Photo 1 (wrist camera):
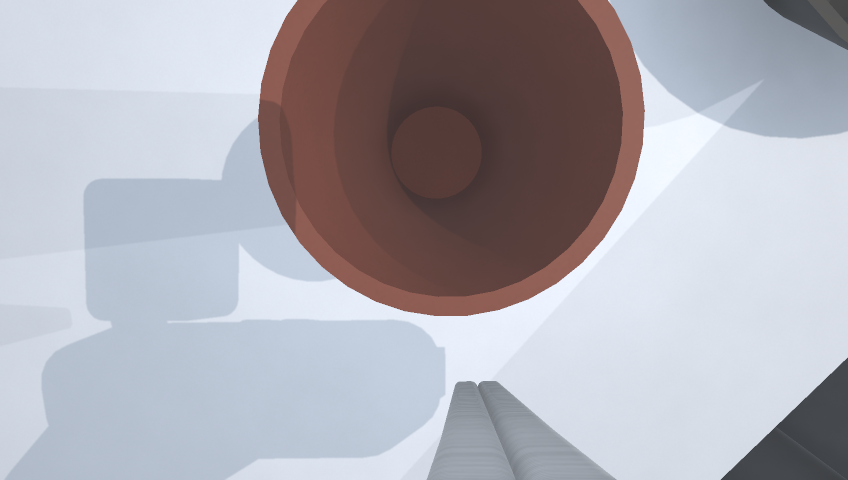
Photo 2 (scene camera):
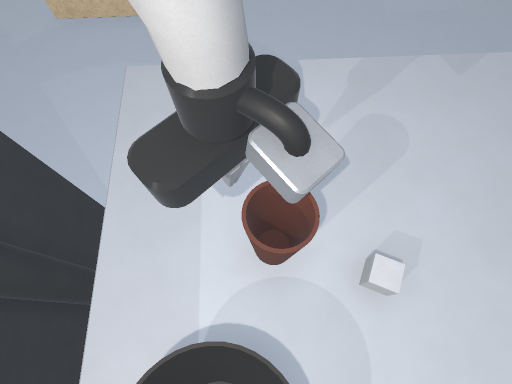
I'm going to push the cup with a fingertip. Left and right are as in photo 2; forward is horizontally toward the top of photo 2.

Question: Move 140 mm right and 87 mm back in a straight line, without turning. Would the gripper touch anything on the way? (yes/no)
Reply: yes
